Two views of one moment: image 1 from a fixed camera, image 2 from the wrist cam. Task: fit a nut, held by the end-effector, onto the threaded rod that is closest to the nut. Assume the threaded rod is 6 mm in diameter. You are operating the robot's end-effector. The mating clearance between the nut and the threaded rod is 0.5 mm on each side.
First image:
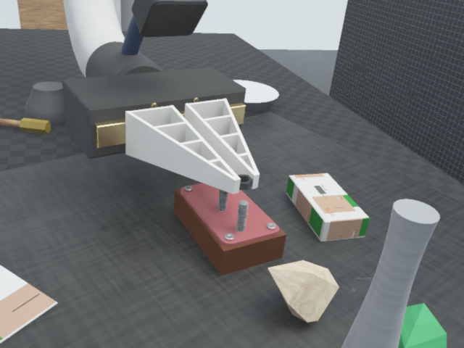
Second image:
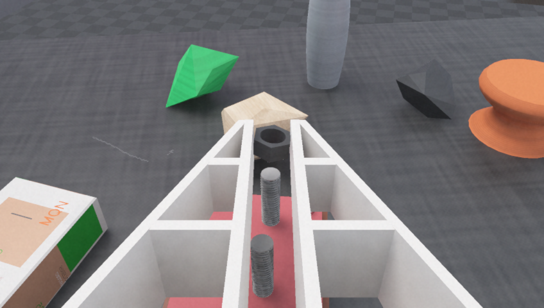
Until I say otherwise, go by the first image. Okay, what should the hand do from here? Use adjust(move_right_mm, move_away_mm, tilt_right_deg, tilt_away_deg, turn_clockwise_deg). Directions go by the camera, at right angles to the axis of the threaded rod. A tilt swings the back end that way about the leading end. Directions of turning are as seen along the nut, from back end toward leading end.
adjust(1.6, -1.8, 3, 6, 0)
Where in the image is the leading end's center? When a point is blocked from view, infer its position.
[243, 185]
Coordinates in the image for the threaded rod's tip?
[243, 202]
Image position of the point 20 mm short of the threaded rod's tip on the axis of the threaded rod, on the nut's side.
[247, 173]
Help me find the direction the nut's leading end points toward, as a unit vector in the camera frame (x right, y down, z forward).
[-0.03, 0.83, 0.56]
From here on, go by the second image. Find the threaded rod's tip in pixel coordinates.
[270, 173]
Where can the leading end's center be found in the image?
[270, 151]
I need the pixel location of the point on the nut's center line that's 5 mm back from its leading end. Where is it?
[272, 136]
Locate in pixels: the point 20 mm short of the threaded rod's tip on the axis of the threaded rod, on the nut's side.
[270, 117]
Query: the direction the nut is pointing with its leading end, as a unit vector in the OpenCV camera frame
[-0.10, 0.79, 0.60]
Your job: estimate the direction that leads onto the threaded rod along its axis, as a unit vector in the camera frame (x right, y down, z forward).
[0.00, 0.77, 0.64]
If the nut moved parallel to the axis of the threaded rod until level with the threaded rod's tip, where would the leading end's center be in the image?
[271, 179]
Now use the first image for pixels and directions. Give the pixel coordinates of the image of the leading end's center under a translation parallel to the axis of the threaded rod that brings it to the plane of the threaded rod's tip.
[241, 200]
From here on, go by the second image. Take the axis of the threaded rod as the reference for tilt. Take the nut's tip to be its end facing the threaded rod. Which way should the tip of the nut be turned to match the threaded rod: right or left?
Right
